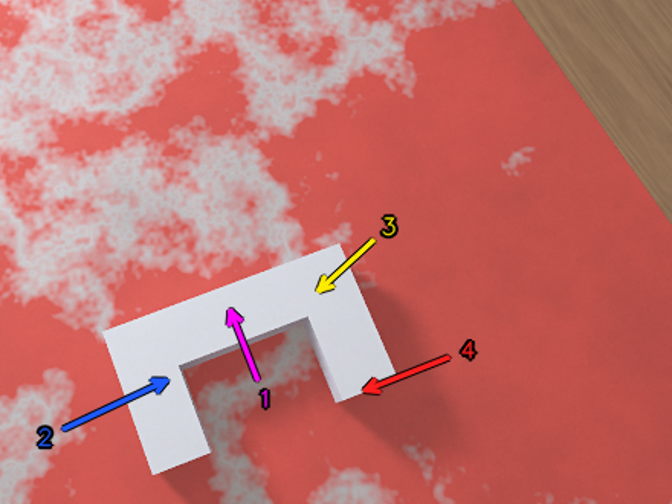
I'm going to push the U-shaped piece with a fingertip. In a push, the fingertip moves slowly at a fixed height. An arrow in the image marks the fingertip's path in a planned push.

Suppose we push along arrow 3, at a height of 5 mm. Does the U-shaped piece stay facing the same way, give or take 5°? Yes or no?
Yes
